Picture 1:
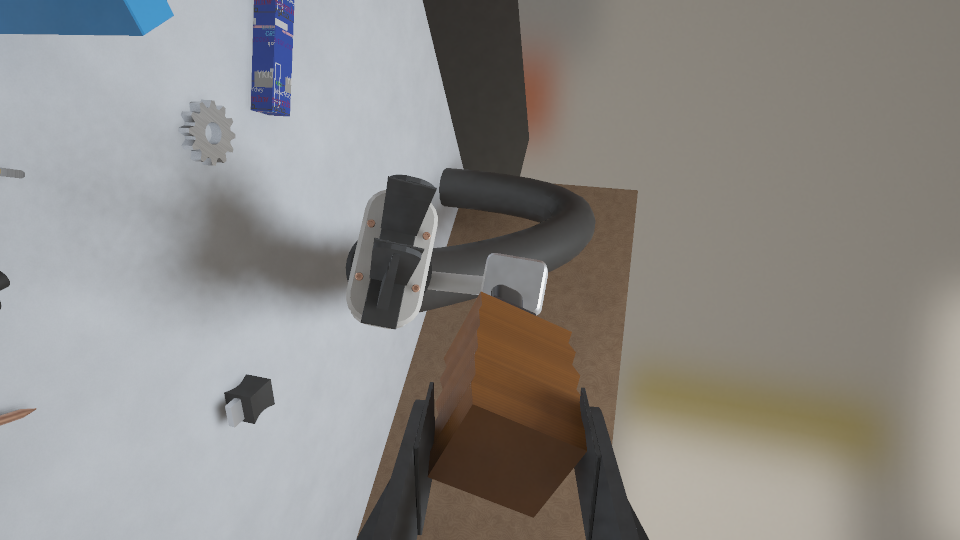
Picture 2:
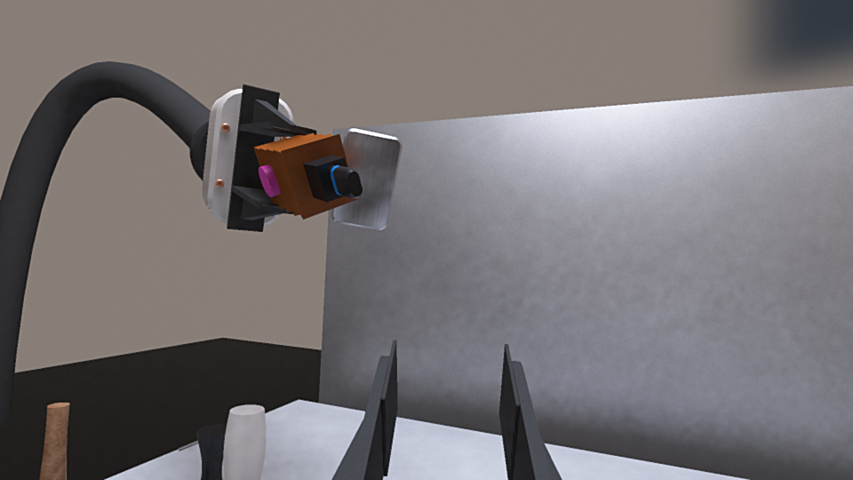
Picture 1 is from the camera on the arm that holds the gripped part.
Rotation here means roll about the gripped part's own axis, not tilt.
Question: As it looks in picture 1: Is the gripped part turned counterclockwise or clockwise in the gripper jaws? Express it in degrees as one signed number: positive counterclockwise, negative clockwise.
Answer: -25

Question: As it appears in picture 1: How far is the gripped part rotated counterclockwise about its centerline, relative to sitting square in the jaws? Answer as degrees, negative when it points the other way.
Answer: -25

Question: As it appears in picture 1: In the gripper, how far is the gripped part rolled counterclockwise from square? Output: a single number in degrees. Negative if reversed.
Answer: -25
